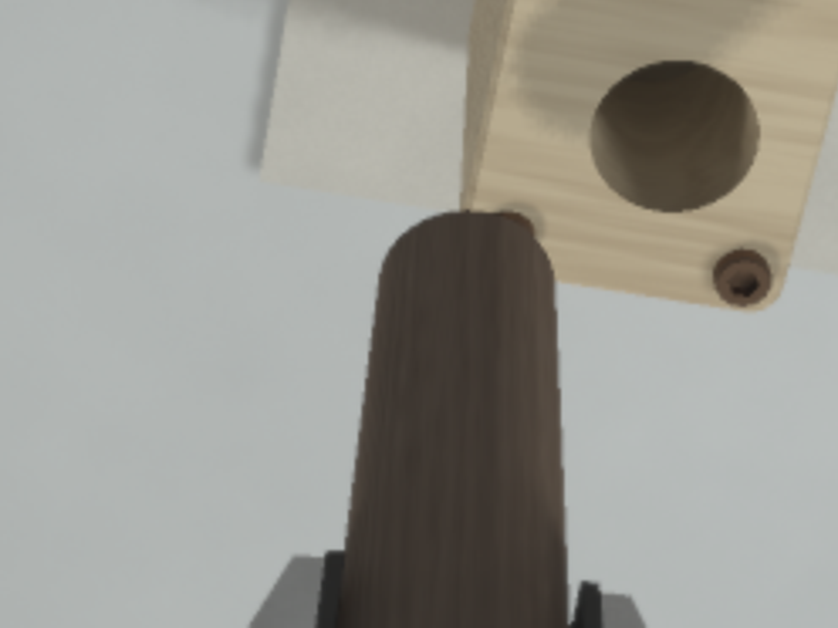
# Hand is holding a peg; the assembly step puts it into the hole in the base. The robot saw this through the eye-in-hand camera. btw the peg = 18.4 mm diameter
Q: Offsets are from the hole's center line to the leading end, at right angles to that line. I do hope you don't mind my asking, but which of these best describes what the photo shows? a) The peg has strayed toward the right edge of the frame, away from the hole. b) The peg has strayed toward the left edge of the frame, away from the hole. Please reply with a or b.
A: b
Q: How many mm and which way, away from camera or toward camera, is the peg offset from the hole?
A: 4.5 mm away from the camera.
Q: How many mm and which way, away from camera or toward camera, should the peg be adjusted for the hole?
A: 4.5 mm toward the camera.
